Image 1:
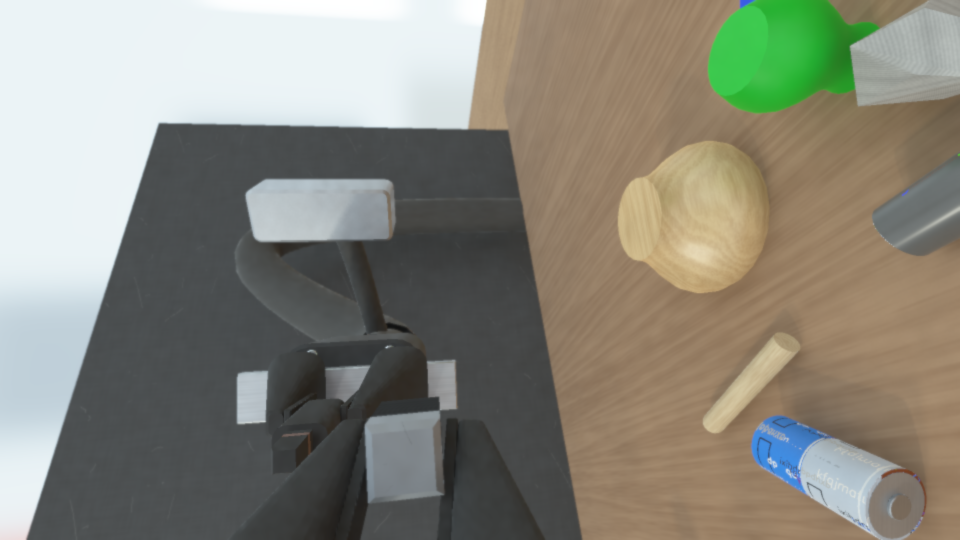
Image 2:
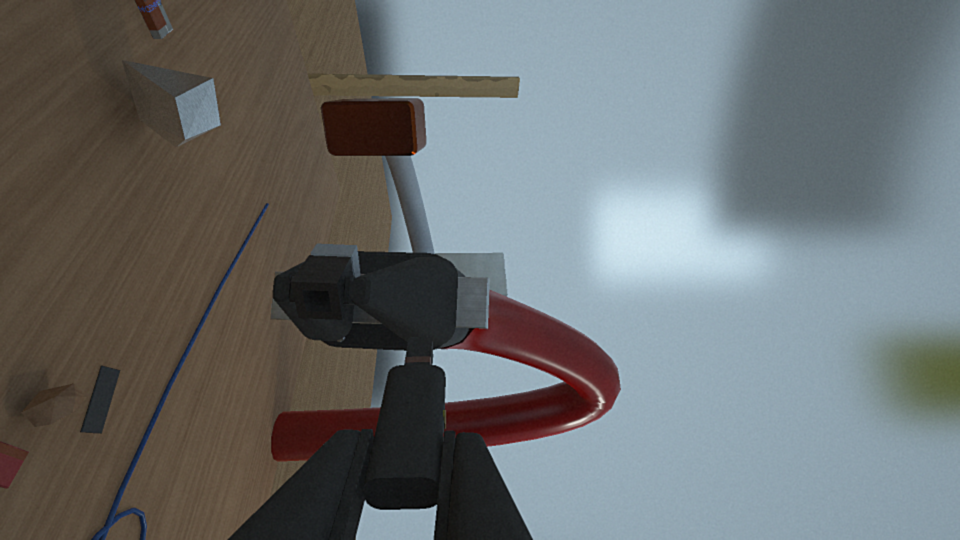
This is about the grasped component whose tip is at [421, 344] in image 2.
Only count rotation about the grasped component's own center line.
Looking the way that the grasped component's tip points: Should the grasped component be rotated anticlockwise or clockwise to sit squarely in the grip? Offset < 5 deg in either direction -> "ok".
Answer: ok
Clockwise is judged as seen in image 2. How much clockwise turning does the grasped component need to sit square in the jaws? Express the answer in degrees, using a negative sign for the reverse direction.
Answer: +0.1
